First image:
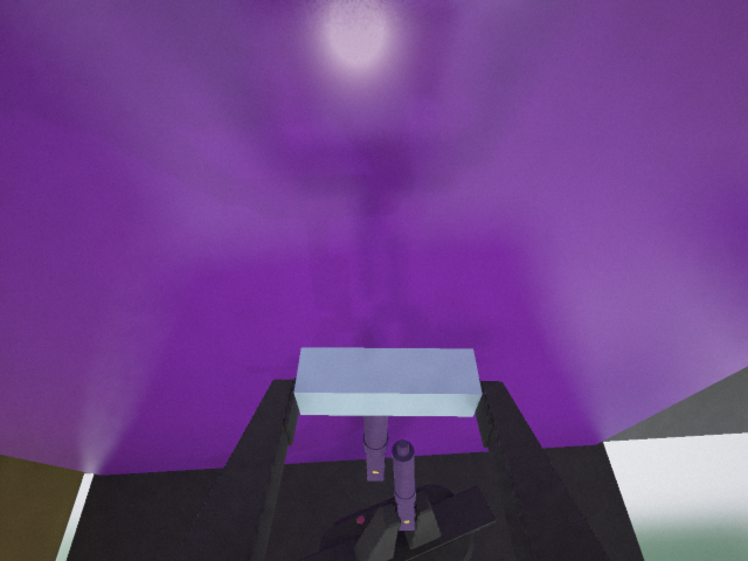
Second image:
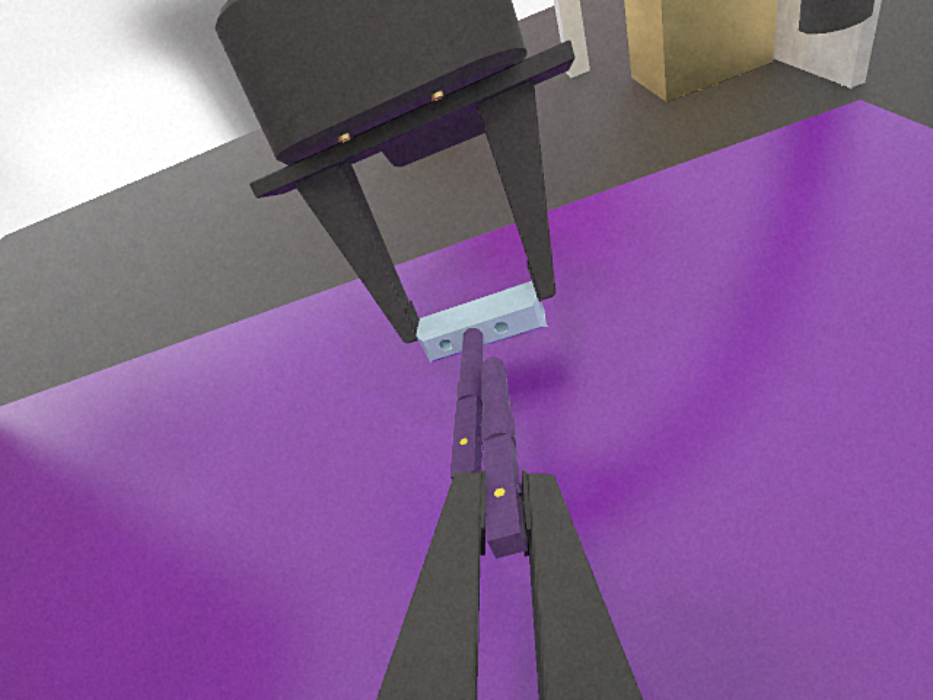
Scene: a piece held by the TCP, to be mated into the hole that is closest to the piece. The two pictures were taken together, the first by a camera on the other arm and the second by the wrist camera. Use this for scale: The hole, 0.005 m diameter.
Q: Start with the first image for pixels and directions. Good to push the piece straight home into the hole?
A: Not yet. Tilt the piece's rear end 5.2° left and 5.3° away from the camera, pivoting on its tip. Move the piece 1.5 mm right and 4.4 mm away from the camera. Then slide it straight in.
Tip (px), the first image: [402, 443]
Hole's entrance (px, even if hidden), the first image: [413, 396]
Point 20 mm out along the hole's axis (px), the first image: [409, 423]
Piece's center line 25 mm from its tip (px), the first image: [404, 474]
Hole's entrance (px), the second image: [501, 327]
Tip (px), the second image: [492, 361]
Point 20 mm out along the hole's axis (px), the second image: [502, 356]
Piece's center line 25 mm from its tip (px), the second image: [495, 399]
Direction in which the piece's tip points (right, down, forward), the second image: [0.01, -0.45, 0.90]
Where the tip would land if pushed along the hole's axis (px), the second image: [492, 320]
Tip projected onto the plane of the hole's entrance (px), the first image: [407, 409]
